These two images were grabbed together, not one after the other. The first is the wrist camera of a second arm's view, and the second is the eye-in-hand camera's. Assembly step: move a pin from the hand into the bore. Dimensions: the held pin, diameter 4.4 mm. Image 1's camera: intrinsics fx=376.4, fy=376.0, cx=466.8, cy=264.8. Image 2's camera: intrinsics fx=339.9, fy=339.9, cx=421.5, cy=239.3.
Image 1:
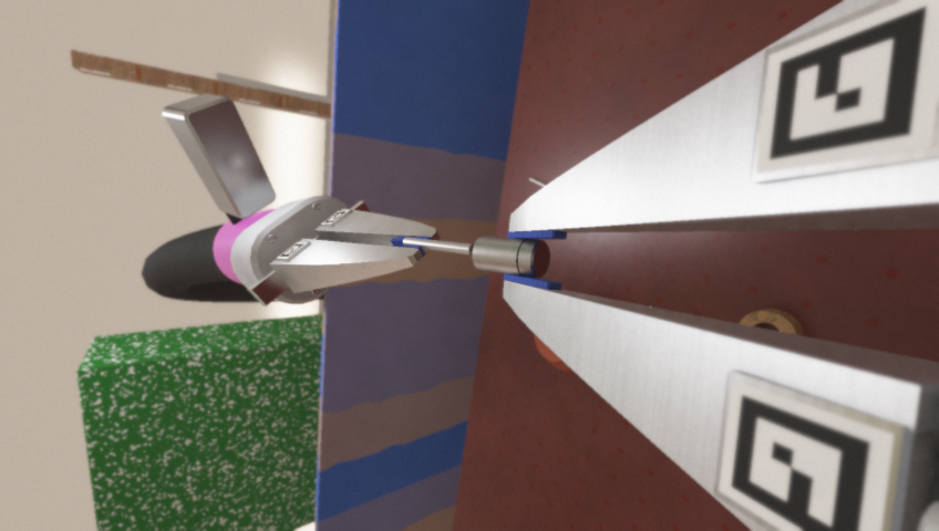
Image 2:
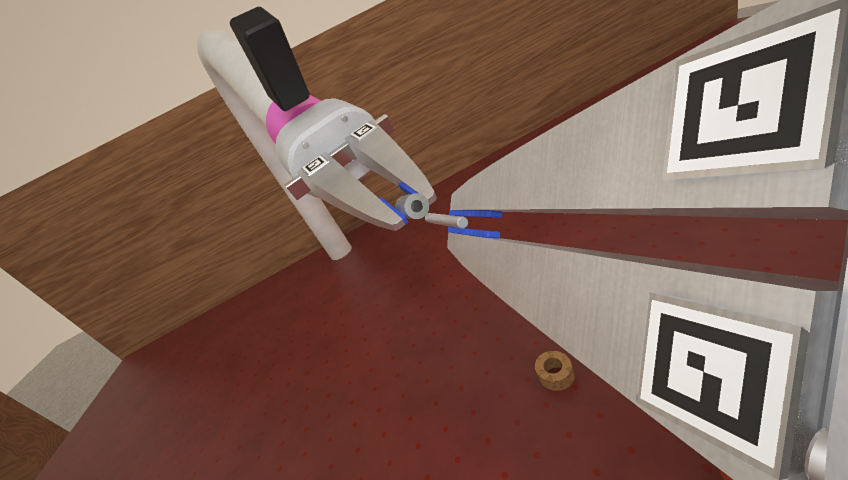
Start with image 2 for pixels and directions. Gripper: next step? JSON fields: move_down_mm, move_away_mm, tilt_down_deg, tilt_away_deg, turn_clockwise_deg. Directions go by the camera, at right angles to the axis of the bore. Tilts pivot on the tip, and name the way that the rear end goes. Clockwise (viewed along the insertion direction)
{"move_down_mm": -5.4, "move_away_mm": -3.1, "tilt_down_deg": -1, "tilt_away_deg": 0, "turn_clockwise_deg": 0}
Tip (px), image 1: (472, 249)
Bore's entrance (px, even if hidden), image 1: (483, 253)
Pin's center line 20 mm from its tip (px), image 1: (436, 245)
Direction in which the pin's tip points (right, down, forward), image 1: [0.75, 0.12, -0.65]
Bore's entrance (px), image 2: (417, 206)
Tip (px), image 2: (428, 217)
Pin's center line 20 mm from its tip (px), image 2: (443, 219)
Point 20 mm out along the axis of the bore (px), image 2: (429, 205)
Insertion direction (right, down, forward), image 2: [-0.28, -0.08, 0.96]
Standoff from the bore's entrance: 10.0 mm
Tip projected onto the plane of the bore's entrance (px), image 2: (422, 217)
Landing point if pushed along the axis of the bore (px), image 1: (493, 251)
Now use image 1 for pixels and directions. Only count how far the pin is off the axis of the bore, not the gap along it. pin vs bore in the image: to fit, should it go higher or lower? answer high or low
low
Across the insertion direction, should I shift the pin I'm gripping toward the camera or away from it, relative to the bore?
I should shift it toward the camera.
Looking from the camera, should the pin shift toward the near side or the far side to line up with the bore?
Near side
